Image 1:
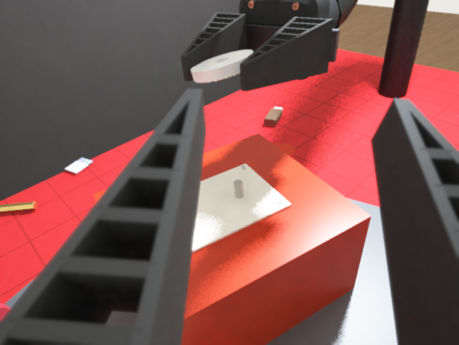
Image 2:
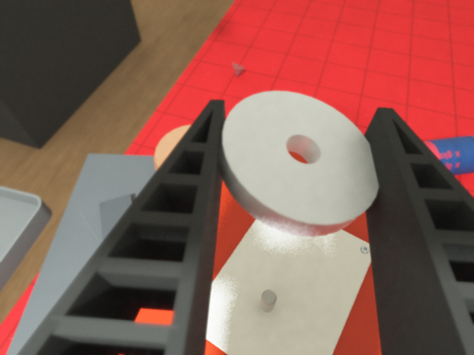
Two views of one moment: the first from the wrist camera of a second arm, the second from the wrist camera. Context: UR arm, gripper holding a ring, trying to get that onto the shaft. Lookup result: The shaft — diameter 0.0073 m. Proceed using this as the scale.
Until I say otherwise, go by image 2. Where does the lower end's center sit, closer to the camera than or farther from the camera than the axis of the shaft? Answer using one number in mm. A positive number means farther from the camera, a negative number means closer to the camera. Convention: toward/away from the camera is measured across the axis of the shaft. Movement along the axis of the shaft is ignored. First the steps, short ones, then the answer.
Image 2: lower end at [292, 165], shaft at [269, 296]
Image 1: lower end at [224, 71], shaft at [238, 181]
Let g be the gap along the axis, d the offset away from image 2's camera, and s the offset to the right in image 2
s ≈ -3.1 mm
In image 2 it looks 31.5 mm out along the axis: 0.28 g + 0.96 d + 0.03 s = 31.5
In image 1 it looks 66.8 mm out along the axis: 0.78 g - 0.42 d + 0.45 s = 66.8
Solving: g = 90.9 mm, d = 6.4 mm
Answer: +6.4

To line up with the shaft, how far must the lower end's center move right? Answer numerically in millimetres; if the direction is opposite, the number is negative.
+3.1

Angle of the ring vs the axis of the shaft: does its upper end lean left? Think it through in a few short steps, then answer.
Lower end at [292, 165]
10 mm back along its center line: [309, 139]
If it were straight, that would be at [299, 137]
The difference has a component of 10.6 px right
At about 4.51 px/mm, that's 10.6 / 4.51 = 2.4 mm
Its upper end leans asin(2.4 / 10) = 14° that way, so its lower end points left
Answer: No
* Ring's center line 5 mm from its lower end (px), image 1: [222, 63]
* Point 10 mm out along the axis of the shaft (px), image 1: [237, 171]
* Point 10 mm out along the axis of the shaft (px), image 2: [271, 290]
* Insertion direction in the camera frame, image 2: [0.00, 0.58, 0.81]
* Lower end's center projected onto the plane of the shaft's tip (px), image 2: [266, 280]
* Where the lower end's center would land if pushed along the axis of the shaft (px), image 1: [234, 187]
